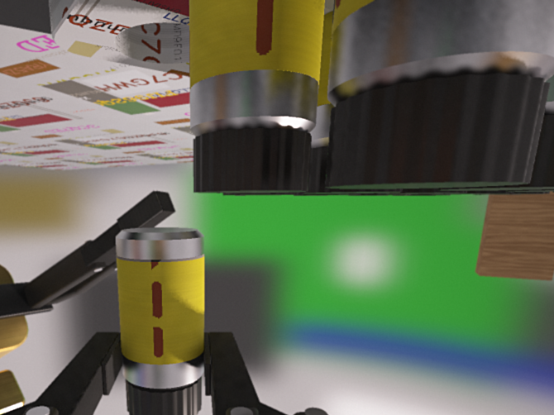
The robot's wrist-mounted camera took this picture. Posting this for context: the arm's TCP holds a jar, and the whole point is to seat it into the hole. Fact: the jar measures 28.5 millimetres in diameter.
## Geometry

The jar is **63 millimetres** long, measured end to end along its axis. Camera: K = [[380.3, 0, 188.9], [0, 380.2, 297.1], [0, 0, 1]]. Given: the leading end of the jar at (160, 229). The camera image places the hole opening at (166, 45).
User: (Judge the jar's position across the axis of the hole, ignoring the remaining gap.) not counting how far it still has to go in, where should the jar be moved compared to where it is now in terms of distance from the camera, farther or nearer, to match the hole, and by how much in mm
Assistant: farther, 3.5 mm
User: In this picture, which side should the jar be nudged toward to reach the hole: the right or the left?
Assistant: It should be nudged toward the right.
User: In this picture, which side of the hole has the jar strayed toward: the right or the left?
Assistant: It has strayed toward the left.
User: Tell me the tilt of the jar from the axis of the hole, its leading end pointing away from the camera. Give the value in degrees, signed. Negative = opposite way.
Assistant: 0.2
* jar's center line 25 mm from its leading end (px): (161, 304)
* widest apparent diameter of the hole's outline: 103 px
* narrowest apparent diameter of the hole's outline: 41 px
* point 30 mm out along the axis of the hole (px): (168, 152)
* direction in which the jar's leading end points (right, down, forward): [-0.01, -0.97, -0.24]
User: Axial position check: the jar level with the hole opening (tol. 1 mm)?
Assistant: no
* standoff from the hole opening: 53.8 mm
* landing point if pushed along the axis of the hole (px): (155, 40)
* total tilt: 0.2°
